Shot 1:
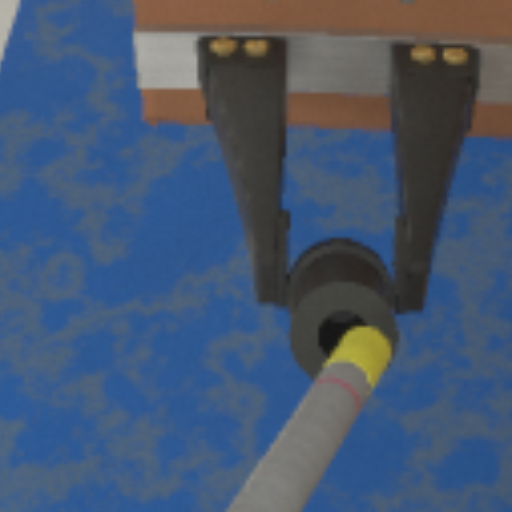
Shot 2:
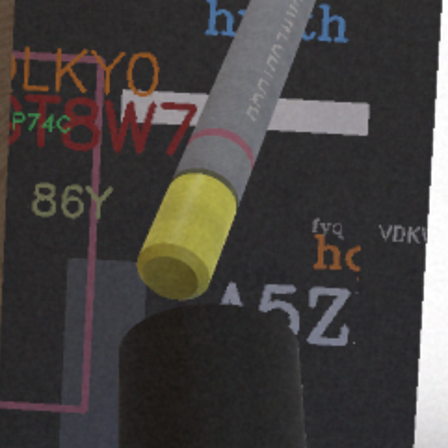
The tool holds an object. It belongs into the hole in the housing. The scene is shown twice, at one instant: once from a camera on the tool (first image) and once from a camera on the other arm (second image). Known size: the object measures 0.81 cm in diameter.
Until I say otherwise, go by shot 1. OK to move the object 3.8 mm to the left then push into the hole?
No. Swing the object's rear end 16° to the right and 14° toward the top of the picture, pivoting on its leading end. Then make that move, and guide it straight in.
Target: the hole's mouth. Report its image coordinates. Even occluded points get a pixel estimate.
[343, 336]
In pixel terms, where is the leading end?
[368, 347]
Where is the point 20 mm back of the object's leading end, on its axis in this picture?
[333, 402]
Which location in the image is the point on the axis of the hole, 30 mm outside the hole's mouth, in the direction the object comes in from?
[347, 379]
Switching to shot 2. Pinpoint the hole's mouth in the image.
[208, 351]
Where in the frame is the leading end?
[170, 278]
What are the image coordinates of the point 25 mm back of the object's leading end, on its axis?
[228, 136]
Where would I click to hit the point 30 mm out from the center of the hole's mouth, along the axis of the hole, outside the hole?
[201, 123]
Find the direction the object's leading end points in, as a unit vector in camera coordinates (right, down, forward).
[-0.24, 0.55, -0.80]
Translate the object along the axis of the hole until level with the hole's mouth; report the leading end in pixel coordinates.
[171, 351]
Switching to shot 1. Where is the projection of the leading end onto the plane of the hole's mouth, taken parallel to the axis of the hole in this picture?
[366, 335]
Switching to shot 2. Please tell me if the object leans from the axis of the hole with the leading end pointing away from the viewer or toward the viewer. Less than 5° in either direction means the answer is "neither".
Toward
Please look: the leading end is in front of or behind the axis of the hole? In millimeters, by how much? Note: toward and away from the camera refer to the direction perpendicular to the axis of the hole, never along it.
0.3 mm in front
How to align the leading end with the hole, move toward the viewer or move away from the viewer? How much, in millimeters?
0.3 mm away
